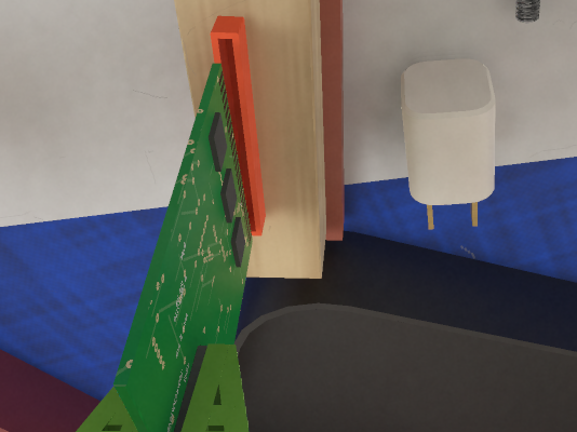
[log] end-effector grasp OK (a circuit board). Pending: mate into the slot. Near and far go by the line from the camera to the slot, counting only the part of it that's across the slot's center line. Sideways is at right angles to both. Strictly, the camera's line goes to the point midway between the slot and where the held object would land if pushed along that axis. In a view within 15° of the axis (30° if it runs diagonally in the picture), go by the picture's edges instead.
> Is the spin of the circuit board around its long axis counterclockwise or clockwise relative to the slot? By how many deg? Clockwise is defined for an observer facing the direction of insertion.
0.6° counterclockwise

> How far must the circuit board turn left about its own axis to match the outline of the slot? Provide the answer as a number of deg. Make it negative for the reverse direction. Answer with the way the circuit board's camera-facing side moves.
-0.6

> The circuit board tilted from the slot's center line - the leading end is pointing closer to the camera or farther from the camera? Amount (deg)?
4.7° closer

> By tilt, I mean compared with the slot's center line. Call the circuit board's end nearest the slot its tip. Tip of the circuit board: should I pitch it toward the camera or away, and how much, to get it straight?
Away, 4.7°

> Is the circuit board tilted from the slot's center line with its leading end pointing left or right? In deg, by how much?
1.9° left

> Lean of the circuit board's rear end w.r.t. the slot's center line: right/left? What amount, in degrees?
1.9° right

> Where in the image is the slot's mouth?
(239, 146)

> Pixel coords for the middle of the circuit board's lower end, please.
(235, 162)

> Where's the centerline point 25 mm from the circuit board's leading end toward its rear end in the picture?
(214, 253)

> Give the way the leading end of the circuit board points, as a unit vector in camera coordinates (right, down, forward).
[-0.03, -0.71, 0.70]

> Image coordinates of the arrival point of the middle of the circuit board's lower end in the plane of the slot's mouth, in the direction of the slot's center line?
(239, 146)
